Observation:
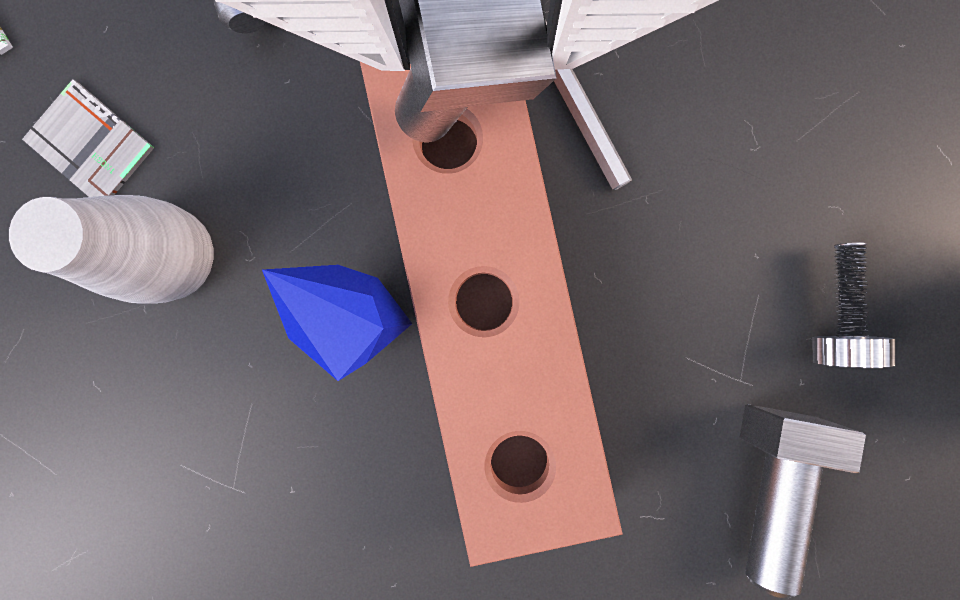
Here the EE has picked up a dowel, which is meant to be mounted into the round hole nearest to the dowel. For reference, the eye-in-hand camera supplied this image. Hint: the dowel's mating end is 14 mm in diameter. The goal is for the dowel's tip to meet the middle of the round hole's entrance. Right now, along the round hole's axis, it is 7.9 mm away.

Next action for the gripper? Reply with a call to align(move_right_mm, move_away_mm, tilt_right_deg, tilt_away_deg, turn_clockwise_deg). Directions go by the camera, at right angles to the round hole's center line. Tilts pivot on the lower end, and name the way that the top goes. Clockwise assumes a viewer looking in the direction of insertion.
align(4.4, -4.5, -18, 6, 0)
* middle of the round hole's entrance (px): (447, 138)
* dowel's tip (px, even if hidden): (422, 115)
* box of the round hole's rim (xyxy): [418, 109, 476, 167]
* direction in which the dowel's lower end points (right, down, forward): [-0.30, 0.00, 0.95]
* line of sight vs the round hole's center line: 18°
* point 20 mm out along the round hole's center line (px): (440, 110)
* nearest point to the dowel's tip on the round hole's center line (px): (445, 128)
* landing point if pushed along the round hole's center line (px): (426, 126)
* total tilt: 19°
